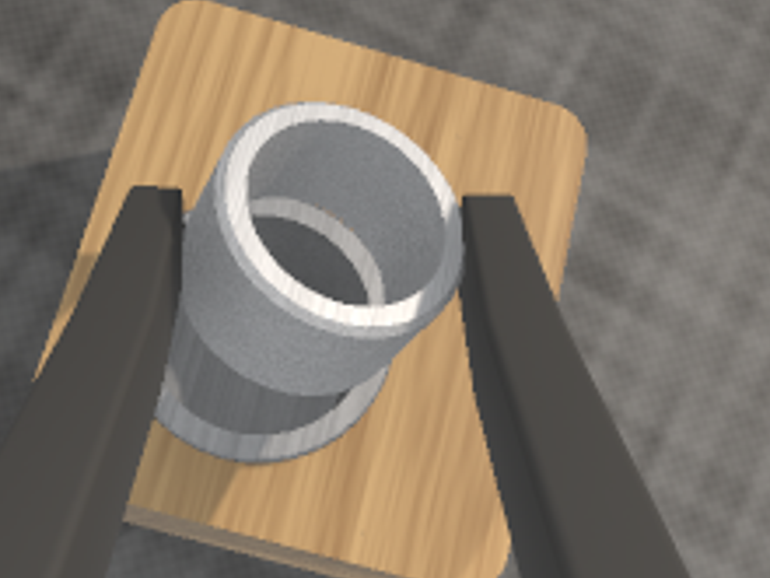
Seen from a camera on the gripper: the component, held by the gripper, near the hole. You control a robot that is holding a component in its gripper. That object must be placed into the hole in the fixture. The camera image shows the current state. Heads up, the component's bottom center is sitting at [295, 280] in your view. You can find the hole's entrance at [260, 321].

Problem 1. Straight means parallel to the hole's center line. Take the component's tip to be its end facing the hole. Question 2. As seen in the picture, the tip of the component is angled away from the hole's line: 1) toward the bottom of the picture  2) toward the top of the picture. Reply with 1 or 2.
1
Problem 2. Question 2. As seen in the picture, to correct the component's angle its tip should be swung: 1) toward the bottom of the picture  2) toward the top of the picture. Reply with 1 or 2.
2
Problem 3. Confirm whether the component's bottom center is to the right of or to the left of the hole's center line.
Right
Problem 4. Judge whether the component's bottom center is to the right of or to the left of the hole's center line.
Right
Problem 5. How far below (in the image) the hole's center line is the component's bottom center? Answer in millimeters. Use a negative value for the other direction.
-0.8
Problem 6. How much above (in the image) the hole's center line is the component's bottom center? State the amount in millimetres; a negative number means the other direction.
0.8
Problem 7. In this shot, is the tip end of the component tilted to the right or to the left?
It's tilted to the left.
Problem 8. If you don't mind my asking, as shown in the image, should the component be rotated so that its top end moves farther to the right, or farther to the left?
Its top end should move 14° farther to the left.
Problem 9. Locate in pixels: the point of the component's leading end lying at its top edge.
[288, 177]
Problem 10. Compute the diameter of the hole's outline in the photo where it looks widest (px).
227 px
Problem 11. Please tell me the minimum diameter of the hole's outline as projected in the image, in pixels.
219 px
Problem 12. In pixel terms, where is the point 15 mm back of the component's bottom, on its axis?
[346, 213]
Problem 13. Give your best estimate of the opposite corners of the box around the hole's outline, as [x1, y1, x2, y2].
[146, 215, 371, 434]
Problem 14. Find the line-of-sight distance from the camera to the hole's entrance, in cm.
13.8 cm
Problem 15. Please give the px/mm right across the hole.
7.9
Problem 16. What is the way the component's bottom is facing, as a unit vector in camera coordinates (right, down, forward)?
[-0.38, 0.46, 0.80]
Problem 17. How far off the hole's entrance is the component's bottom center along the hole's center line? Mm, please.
Hard to tell when looking along the axis: roughly 9 to 24 mm. A side view would settle it.
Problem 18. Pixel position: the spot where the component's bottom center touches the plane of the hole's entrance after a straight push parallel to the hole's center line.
[282, 316]
